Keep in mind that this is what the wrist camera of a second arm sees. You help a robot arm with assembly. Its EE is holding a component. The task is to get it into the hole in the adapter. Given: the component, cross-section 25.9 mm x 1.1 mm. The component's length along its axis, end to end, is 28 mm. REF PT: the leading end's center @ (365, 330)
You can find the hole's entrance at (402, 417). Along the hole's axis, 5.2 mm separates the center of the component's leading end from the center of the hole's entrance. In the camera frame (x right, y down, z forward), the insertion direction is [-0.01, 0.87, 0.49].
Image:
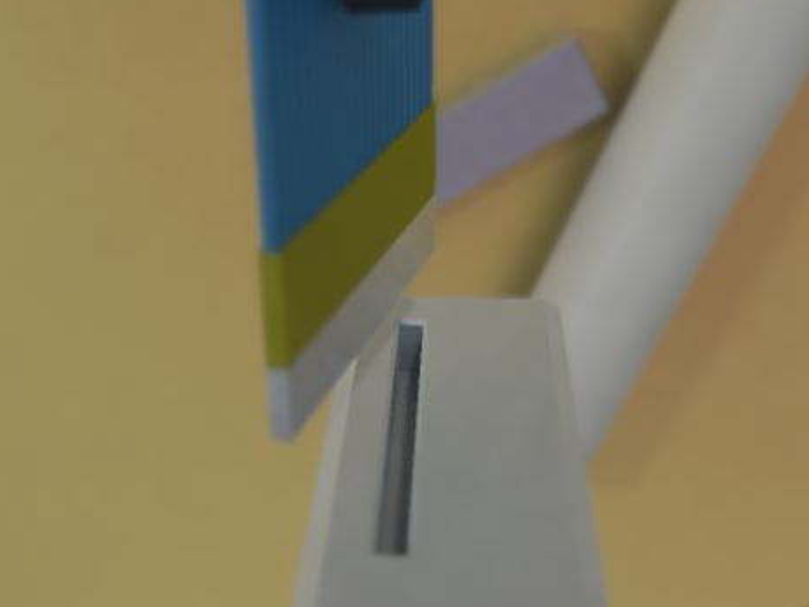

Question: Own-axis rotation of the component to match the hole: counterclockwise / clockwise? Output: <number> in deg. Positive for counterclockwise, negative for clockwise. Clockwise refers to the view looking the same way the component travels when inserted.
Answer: 15

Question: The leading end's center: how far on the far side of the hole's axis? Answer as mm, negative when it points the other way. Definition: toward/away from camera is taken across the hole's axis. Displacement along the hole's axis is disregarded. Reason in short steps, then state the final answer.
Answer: Leading end at (365, 330), hole at (402, 417)
Gap along the axis ≈ 5.2 mm
Pushed straight in, it lands at (367, 407)
Its miss has a component of 11.1 px away from the camera
Scale that way ≈ 8.35 px/mm
Offset = 11.1 / 8.35 = 1.3 mm
So: 1.3

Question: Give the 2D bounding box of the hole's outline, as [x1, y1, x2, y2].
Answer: [373, 320, 423, 552]

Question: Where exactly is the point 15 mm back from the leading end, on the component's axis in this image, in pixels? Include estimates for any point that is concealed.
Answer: (359, 71)

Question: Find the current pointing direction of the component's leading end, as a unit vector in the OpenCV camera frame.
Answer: [-0.01, 0.87, 0.49]

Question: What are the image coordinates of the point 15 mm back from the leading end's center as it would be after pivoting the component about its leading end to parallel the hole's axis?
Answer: (359, 71)

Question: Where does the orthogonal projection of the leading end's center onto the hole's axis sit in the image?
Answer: (401, 340)
